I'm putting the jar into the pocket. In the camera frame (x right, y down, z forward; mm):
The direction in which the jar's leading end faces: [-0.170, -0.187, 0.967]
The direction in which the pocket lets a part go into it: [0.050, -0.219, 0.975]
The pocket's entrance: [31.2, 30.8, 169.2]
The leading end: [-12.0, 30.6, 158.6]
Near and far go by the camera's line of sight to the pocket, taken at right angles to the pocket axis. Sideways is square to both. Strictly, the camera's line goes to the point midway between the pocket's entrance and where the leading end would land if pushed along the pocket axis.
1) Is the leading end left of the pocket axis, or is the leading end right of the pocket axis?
left

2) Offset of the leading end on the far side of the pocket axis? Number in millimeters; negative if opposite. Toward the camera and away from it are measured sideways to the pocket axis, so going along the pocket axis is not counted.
-3.8

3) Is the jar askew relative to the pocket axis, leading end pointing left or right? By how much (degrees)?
left, 13 deg

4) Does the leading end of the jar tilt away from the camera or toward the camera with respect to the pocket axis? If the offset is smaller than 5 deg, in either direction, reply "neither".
neither
